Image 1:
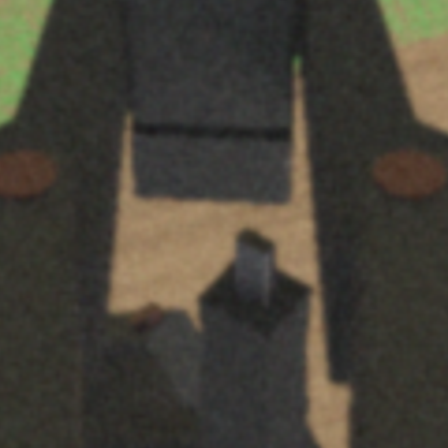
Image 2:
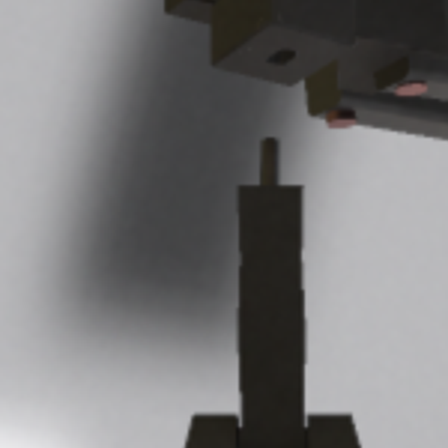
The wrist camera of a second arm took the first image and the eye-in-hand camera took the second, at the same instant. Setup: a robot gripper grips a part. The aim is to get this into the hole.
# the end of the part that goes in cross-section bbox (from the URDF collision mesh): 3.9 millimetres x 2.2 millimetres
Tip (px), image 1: [255, 240]
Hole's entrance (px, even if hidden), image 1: [216, 157]
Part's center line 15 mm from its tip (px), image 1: [254, 357]
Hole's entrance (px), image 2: [281, 57]
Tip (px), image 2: [269, 143]
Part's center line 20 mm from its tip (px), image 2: [271, 312]
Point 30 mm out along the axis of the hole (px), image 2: [284, 312]
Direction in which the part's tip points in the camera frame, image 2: [0.00, -0.97, 0.23]
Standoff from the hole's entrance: 9.2 mm
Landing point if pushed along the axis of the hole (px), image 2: [269, 69]
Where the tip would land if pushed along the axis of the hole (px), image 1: [256, 163]
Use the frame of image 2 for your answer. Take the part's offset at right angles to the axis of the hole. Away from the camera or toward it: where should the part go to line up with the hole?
Toward it
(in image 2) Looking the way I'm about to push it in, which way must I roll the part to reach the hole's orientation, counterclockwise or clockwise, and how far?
Clockwise, 32°.
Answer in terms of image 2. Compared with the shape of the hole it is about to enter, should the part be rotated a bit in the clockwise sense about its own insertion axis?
Yes
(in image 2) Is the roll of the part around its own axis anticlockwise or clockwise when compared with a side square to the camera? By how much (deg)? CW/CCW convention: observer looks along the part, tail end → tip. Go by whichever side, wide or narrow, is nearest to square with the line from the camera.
Can't tell exactly from this view: probably between 14° clockwise and 27° anticlockwise. A closer look or another angle would help.
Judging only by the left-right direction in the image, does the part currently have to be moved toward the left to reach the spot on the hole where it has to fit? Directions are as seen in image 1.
Yes
